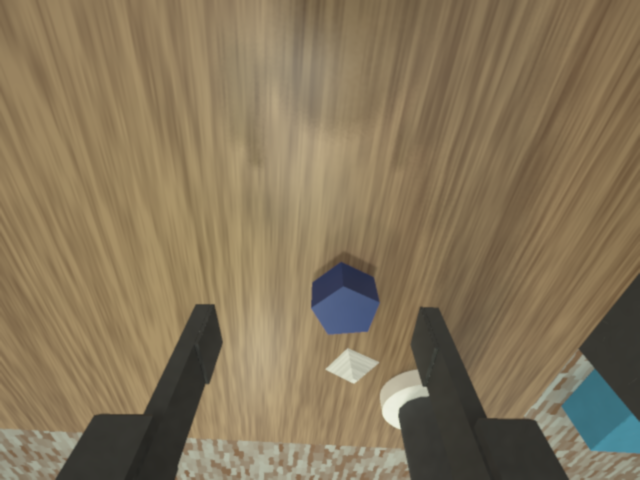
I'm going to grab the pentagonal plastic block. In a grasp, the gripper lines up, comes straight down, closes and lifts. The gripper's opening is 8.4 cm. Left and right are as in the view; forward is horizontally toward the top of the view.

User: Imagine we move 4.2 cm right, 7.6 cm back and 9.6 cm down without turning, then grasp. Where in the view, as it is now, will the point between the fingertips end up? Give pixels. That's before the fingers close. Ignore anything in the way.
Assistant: (369, 300)

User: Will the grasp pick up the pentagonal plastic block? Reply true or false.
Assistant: false

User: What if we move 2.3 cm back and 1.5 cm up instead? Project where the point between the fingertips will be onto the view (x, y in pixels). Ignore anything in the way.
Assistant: (316, 389)

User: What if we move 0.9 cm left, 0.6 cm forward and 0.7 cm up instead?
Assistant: (294, 326)

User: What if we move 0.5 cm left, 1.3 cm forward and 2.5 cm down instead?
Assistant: (307, 265)

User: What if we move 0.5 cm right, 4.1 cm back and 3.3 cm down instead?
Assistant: (326, 330)
